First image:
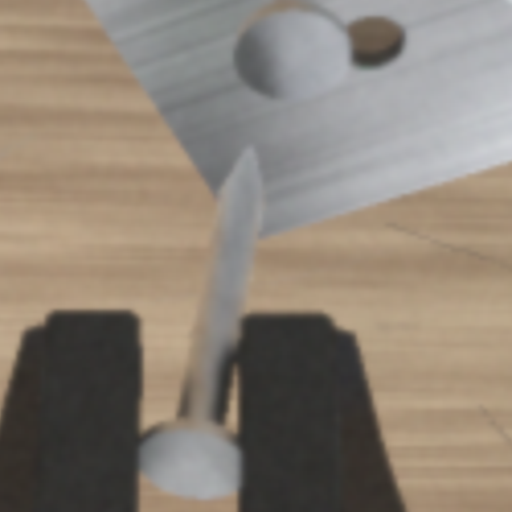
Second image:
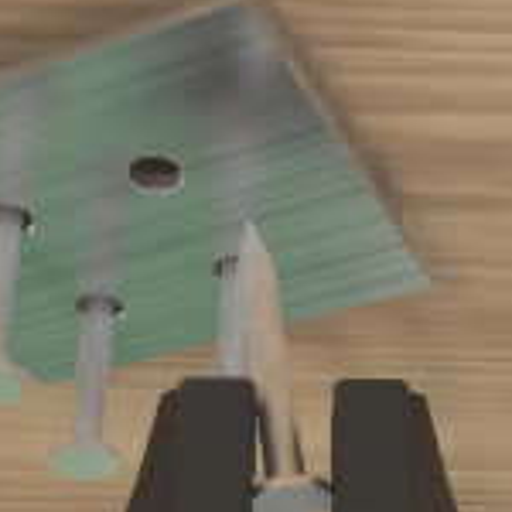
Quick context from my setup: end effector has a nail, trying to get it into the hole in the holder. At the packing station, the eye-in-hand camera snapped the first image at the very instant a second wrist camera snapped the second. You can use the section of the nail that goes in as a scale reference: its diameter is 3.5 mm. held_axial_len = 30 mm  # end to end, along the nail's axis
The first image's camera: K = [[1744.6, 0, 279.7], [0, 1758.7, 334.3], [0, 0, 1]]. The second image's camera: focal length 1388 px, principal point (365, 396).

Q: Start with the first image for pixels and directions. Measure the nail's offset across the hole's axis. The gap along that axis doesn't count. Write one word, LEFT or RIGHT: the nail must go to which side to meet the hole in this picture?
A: RIGHT
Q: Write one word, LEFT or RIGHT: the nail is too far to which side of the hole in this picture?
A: LEFT
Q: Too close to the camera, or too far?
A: Too far.
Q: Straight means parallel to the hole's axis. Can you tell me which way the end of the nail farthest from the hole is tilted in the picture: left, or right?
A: Left
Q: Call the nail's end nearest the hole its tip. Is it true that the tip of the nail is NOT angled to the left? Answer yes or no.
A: yes
